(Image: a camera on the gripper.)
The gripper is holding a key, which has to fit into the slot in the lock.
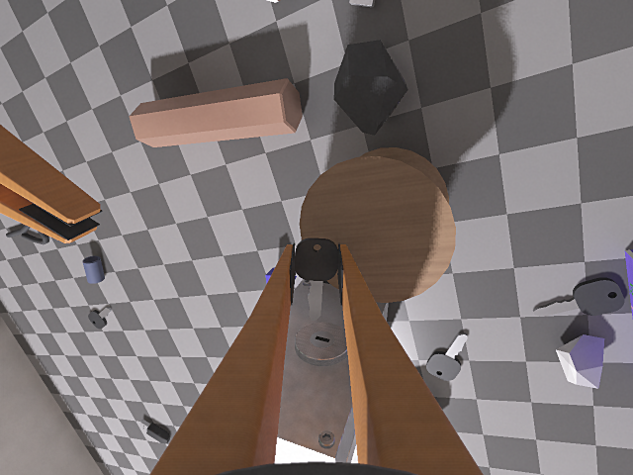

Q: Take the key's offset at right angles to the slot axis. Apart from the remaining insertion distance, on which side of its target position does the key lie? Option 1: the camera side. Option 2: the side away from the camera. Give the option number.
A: 1
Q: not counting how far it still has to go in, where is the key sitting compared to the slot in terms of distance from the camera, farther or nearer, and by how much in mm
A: nearer, 4.2 mm
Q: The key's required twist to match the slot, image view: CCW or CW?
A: CW
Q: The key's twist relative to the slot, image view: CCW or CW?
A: CCW
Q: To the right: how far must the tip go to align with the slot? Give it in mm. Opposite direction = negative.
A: 4.8
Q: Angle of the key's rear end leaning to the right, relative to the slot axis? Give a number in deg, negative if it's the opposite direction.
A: 3
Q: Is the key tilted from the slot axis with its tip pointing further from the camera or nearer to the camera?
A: Nearer
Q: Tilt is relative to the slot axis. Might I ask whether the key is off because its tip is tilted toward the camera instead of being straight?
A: Yes
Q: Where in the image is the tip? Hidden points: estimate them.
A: x=313, y=319
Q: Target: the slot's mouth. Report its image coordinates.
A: x=322, y=339
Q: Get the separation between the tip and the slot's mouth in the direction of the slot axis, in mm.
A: 16.4 mm
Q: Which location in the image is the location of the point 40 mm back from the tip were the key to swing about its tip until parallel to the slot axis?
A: x=313, y=249
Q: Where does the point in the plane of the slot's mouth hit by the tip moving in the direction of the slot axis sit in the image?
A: x=313, y=344
